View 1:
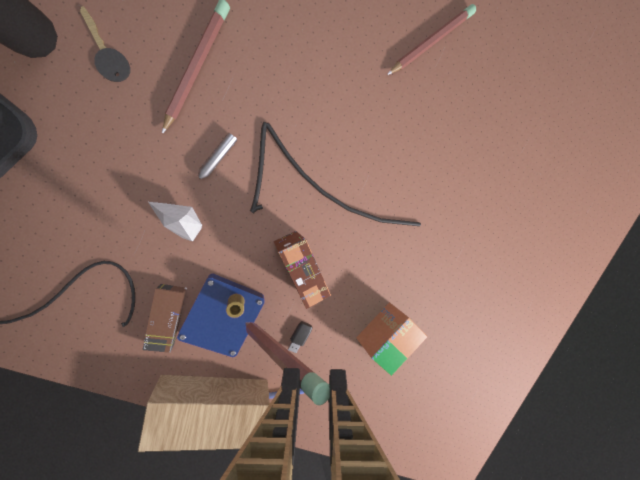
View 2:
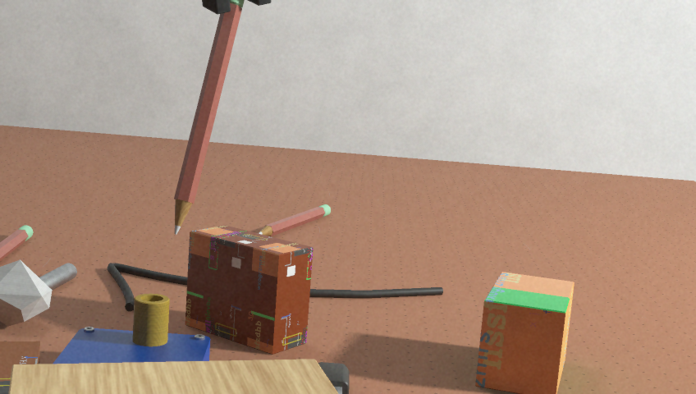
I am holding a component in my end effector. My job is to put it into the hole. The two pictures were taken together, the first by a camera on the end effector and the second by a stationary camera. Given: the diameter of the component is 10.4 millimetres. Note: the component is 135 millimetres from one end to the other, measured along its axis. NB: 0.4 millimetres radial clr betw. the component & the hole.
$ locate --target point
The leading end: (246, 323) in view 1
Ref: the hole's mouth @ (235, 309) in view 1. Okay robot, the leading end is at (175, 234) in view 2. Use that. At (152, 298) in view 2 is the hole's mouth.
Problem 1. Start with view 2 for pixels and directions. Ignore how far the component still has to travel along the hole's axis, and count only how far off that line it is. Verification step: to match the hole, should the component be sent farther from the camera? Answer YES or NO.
NO
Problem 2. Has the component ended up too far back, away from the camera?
Yes
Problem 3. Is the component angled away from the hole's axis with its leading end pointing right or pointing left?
Left
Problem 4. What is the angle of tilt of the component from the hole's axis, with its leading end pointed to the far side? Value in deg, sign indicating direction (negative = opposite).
-15.8
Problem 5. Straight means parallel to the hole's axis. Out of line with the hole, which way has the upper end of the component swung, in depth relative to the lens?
Away from the lens
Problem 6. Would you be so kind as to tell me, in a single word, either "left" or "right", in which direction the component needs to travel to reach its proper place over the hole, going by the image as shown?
left
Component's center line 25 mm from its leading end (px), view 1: (254, 330)
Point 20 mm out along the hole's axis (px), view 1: (233, 319)
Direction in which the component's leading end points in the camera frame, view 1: [-0.51, 0.02, 0.86]
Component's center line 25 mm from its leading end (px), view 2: (187, 186)
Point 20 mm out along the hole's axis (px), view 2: (153, 259)
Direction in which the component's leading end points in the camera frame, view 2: [-0.22, 0.97, -0.12]
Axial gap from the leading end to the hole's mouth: 32.3 mm
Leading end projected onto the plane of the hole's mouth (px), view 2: (172, 296)
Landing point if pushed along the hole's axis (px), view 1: (246, 307)
